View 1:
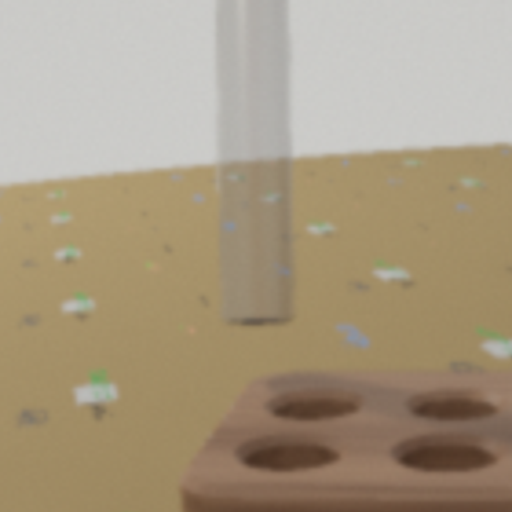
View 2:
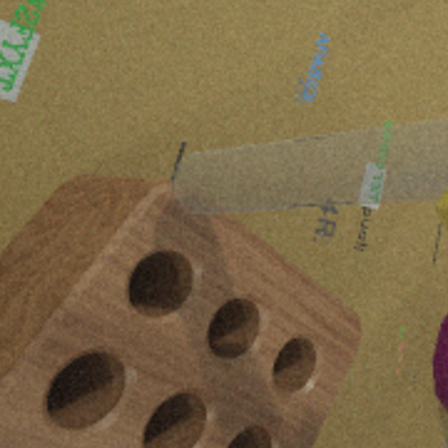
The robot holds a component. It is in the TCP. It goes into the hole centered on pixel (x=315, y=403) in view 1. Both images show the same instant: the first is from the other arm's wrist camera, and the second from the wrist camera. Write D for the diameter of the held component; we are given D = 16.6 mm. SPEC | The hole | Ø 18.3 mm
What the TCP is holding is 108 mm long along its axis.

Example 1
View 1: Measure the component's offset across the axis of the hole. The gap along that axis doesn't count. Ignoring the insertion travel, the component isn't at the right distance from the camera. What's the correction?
Bring it closer to the camera.

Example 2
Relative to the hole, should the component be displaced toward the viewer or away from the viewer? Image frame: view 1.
Toward the viewer

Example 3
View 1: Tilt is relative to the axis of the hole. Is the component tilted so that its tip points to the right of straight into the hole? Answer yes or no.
no

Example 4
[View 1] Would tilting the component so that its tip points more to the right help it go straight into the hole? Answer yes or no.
yes

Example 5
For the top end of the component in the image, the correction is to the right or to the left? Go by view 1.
left

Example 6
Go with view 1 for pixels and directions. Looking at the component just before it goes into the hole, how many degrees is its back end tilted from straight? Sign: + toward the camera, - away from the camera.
-8.1°

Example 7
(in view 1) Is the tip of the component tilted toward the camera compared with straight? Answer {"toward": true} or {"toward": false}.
{"toward": true}

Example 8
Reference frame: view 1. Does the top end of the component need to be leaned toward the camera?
Yes

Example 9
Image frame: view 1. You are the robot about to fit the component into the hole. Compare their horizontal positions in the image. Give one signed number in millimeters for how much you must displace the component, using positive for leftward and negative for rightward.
-11 mm
